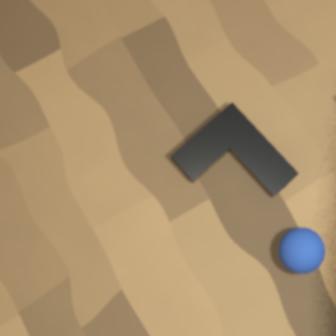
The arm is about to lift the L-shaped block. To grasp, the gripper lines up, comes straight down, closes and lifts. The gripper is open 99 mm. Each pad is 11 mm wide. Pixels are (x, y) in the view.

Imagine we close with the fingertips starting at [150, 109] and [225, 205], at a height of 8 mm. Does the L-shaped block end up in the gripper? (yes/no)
yes
